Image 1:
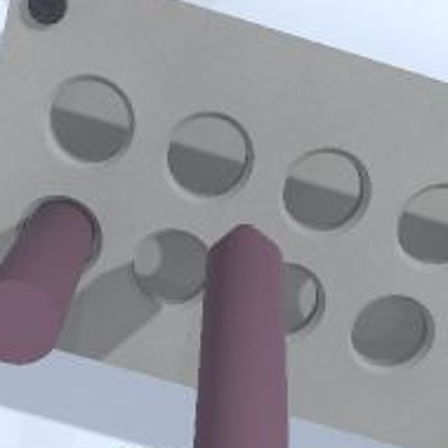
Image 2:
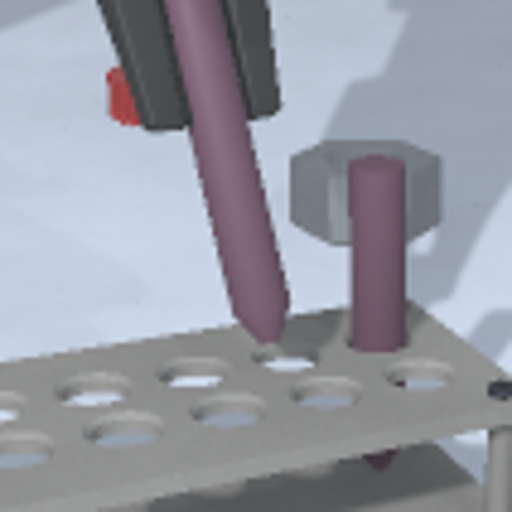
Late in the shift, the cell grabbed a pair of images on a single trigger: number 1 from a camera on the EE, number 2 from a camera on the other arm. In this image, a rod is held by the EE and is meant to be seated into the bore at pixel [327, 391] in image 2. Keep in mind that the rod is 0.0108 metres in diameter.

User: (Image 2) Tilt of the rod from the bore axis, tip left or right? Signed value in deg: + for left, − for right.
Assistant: -12

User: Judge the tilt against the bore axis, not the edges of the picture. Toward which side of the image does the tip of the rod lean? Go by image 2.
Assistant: Right

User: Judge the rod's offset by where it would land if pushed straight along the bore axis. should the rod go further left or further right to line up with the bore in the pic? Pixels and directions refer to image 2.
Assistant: further right

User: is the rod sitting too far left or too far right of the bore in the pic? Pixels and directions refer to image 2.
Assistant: too far left

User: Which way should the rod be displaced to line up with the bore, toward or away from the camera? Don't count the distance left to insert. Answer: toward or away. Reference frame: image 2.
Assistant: toward

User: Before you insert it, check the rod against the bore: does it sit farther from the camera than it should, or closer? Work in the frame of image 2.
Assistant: Farther

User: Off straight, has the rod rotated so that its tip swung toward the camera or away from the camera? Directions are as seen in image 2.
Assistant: Toward the camera

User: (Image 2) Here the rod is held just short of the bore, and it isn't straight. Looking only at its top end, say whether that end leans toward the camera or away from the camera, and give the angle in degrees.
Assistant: Away from the camera, 21°
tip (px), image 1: [244, 232]
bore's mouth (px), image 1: [207, 159]
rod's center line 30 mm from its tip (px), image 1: [241, 393]
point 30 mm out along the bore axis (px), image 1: [214, 208]
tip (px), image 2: [270, 343]
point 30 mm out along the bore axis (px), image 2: [323, 234]
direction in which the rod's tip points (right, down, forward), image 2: [0.22, 0.97, 0.10]
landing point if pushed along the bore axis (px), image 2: [271, 383]
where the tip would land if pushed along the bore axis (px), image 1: [241, 218]

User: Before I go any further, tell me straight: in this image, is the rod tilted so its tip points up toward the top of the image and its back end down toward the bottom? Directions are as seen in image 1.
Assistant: Yes
